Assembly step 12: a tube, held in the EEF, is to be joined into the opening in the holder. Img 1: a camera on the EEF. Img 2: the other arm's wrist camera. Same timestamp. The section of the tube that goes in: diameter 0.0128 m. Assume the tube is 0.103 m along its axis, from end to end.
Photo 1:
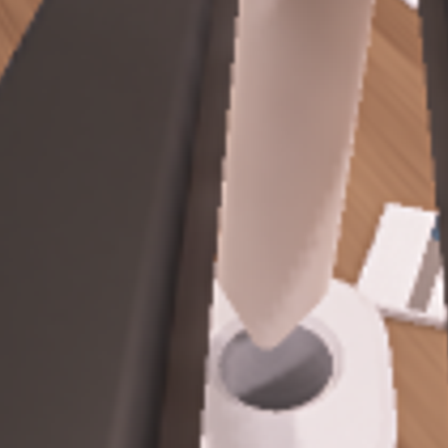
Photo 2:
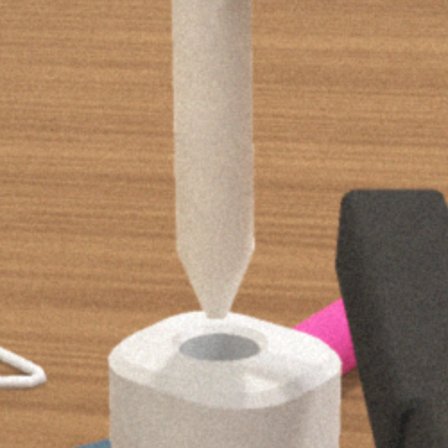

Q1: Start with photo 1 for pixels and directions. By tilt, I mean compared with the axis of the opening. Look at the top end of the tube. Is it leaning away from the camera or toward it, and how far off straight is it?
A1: Away from the camera, 6 degrees
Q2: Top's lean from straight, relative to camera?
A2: 6° away from the camera.
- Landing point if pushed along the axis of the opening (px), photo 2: [216, 343]
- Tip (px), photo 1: [265, 339]
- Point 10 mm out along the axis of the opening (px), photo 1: [272, 313]
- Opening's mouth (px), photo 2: [219, 341]
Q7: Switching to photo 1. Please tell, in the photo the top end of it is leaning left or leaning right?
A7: right
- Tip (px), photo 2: [216, 318]
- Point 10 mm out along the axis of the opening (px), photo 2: [219, 286]
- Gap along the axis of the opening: 4.6 mm
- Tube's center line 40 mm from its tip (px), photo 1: [296, 79]
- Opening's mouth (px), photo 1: [275, 359]
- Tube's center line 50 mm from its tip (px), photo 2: [211, 14]
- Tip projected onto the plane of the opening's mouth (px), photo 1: [267, 359]
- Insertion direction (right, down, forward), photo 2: [0.02, 0.94, 0.34]
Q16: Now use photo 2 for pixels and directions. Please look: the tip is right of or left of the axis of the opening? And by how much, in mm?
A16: Left, 0.6 mm
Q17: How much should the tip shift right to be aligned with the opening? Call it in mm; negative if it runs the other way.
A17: 0.6
